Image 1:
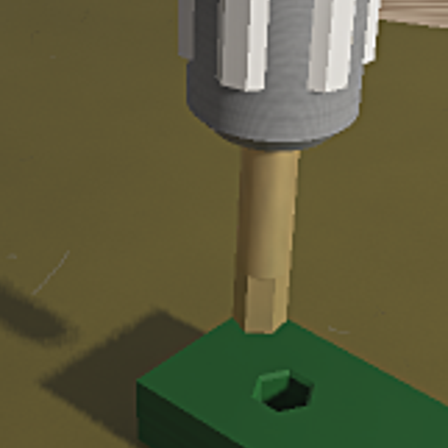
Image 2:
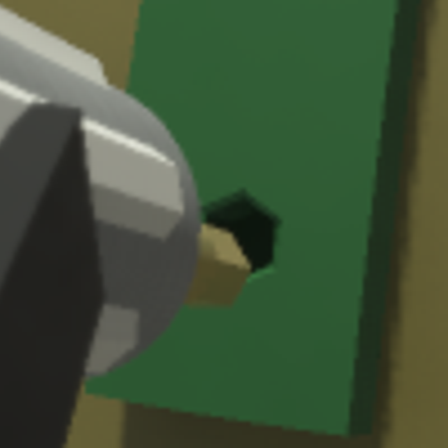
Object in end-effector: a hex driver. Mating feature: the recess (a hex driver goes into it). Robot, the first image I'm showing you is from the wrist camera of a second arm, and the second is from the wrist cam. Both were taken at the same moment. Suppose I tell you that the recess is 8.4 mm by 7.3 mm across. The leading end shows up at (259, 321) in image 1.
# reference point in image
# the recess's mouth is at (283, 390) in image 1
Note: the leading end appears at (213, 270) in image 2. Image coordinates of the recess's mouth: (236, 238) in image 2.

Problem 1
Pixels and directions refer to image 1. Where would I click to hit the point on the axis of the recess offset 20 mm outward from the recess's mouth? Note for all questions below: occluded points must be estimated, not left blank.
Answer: (288, 280)
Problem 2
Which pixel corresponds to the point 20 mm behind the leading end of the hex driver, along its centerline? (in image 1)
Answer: (266, 202)
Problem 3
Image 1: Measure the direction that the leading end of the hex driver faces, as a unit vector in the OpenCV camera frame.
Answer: [-0.10, 0.85, 0.51]
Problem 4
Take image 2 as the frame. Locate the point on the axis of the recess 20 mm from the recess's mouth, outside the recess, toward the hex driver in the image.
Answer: (174, 215)
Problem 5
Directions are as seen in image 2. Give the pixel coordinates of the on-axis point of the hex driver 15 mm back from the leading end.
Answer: (154, 254)
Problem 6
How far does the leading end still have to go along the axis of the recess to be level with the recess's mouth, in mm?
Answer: 11.6 mm
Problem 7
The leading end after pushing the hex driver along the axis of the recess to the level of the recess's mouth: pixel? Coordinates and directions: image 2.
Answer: (247, 280)
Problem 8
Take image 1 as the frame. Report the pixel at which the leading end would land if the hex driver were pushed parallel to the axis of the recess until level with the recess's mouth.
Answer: (257, 383)
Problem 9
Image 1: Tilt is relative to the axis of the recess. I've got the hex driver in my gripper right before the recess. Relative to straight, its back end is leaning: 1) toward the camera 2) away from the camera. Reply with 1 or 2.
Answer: 2
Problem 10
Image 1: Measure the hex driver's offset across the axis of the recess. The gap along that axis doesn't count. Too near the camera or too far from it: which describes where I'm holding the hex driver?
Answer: Too far from it.
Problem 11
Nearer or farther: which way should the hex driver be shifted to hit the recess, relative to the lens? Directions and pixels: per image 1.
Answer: Nearer
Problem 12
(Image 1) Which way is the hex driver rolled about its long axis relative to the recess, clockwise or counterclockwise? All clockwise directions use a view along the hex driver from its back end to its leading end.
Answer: Clockwise
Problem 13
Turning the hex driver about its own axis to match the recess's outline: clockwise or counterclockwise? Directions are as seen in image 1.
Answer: Counterclockwise
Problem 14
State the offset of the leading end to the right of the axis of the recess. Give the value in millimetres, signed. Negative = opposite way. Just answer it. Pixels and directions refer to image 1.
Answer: -4.0
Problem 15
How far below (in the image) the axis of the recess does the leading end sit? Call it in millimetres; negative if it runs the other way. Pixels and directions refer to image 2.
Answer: 3.6
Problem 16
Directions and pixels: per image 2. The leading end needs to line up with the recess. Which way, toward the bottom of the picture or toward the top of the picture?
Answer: Up
